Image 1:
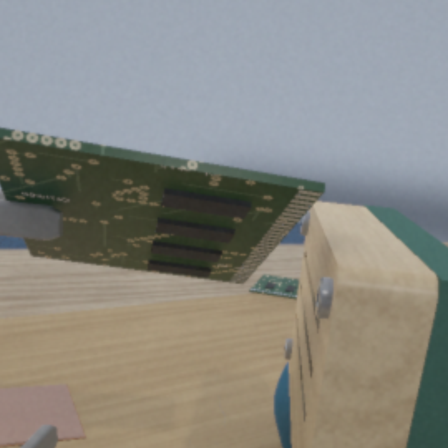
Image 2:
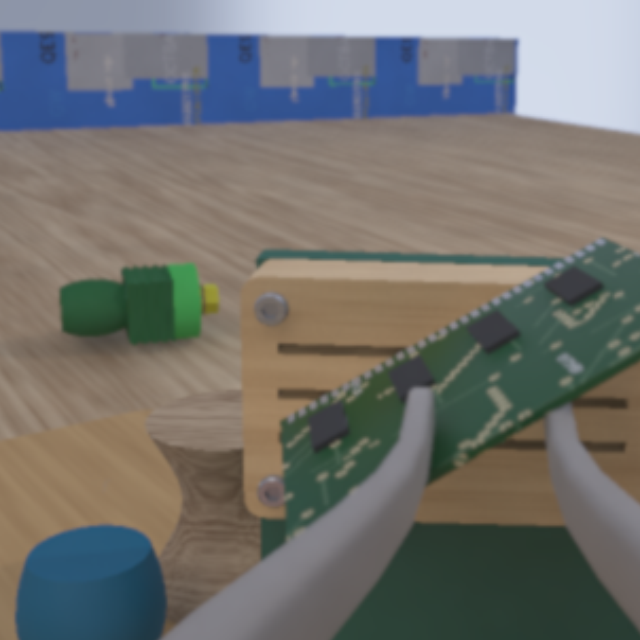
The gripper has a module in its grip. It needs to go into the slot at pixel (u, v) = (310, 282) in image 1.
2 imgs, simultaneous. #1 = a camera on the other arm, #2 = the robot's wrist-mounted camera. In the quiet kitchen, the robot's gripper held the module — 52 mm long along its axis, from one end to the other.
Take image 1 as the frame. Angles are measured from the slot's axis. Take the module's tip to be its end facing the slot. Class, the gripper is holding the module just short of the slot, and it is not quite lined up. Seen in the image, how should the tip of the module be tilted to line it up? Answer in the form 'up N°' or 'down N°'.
up 2°

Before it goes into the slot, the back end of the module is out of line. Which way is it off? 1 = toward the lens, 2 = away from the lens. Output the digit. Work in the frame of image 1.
1

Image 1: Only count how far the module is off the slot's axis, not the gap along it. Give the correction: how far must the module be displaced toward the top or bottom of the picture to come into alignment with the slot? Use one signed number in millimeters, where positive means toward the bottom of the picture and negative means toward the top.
+6.6 mm

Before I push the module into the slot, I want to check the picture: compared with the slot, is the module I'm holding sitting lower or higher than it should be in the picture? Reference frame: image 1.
higher
